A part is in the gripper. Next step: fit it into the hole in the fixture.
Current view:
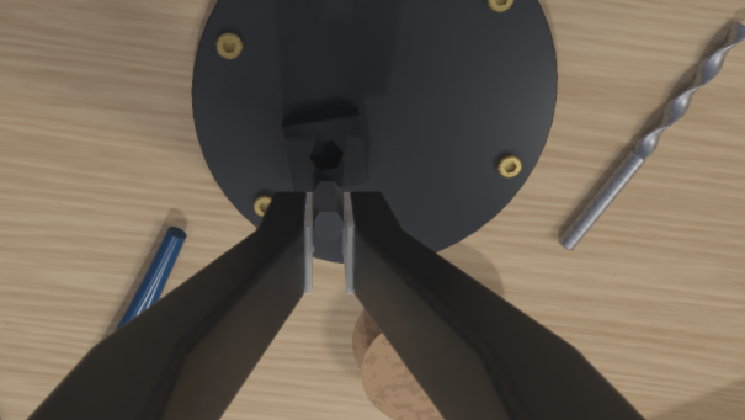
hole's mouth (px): [326, 155]
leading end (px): [327, 193]
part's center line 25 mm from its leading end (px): [328, 224]
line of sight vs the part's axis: 17°
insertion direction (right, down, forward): [-0.02, -0.39, 0.92]
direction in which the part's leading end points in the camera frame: [0.00, -0.28, 0.96]
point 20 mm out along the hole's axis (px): [328, 185]
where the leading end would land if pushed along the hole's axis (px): [327, 192]
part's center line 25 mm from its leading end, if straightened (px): [330, 235]

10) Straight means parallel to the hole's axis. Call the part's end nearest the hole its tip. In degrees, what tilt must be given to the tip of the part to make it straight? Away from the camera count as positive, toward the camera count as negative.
-7°

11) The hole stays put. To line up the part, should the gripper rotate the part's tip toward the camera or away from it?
Rotate the tip 7° toward the camera.

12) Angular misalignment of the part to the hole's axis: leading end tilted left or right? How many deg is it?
right, 1°

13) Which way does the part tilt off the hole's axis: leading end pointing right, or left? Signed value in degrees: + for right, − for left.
1

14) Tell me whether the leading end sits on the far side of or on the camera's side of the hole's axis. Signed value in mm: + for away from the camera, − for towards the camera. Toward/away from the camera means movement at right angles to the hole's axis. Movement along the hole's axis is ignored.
11

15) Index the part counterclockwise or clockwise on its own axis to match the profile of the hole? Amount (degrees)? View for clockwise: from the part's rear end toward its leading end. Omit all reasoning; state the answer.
counterclockwise, 10°

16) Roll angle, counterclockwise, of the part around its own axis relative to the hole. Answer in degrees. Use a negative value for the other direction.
-10
